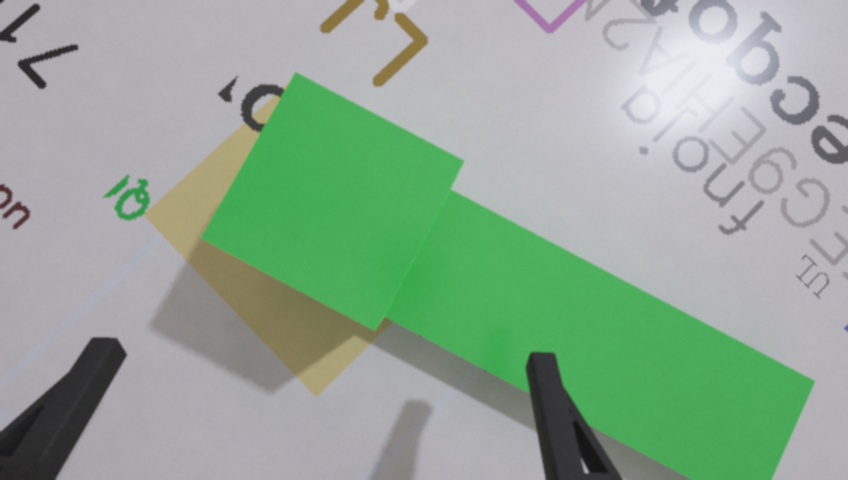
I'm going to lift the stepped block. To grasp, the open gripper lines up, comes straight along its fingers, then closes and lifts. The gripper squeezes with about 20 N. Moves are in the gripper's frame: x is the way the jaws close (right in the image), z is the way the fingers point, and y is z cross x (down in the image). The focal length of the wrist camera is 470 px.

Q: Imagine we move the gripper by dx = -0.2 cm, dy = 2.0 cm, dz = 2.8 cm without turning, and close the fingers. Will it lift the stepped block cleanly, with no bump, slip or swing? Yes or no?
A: No
